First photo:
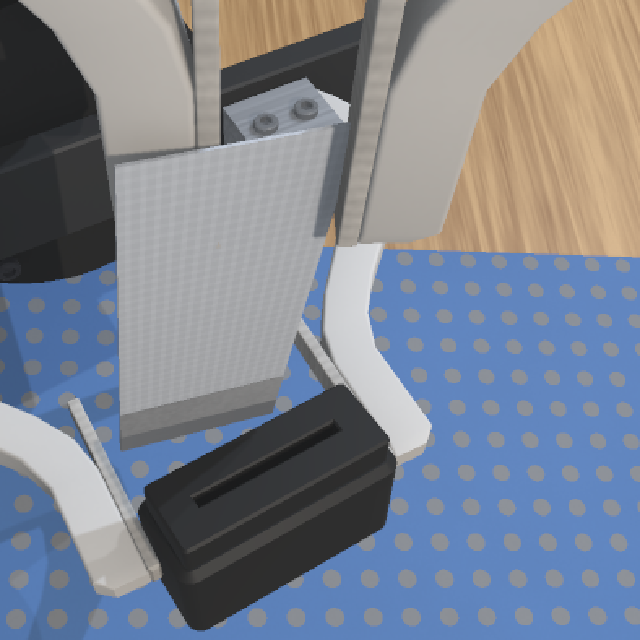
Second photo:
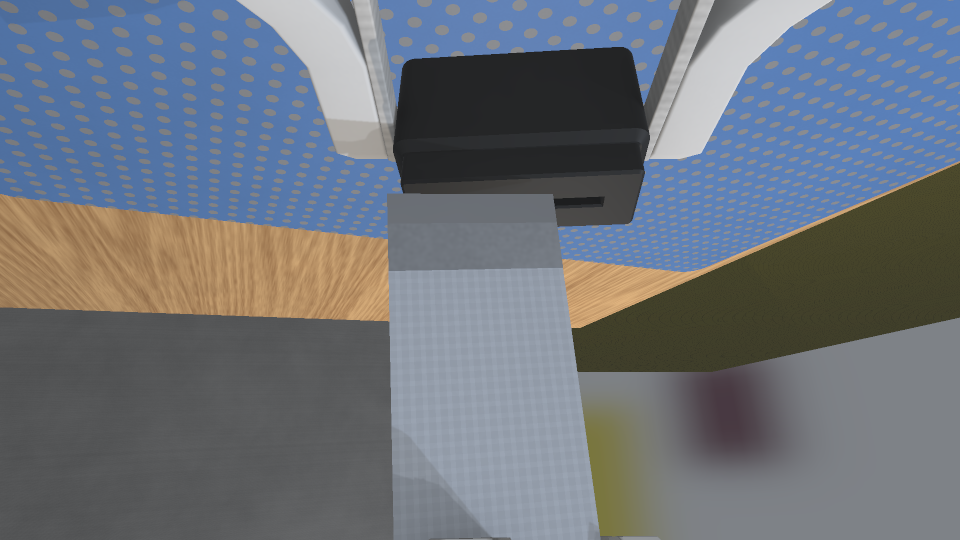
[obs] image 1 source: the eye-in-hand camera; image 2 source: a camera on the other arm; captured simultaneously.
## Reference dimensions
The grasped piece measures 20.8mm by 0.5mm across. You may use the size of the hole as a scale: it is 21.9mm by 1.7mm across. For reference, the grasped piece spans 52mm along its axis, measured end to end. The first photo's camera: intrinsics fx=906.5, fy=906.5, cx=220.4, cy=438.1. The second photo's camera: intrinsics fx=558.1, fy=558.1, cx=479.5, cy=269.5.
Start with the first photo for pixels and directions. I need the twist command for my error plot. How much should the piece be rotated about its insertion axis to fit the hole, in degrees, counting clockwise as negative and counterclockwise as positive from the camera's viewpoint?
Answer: 12°
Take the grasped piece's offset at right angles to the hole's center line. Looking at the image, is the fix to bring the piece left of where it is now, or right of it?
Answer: The fix is to bring it right.
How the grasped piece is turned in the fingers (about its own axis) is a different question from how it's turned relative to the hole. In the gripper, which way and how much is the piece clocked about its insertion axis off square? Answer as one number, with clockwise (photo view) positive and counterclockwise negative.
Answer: -17°
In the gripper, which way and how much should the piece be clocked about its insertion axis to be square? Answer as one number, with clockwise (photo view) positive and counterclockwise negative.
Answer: 17°
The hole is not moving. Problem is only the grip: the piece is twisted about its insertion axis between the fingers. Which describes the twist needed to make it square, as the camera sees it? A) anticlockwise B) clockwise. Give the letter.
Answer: B
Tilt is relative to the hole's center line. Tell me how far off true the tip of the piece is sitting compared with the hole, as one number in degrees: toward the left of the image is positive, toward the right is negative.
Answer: 8°
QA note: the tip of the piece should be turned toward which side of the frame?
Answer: Right
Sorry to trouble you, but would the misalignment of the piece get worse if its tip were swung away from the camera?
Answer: Yes
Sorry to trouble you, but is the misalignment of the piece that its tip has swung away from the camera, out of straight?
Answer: Yes
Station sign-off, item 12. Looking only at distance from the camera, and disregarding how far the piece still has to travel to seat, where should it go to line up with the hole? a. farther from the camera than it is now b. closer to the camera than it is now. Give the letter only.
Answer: b
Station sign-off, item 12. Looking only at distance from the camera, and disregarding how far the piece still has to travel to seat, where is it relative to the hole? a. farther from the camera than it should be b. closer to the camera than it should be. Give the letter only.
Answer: a
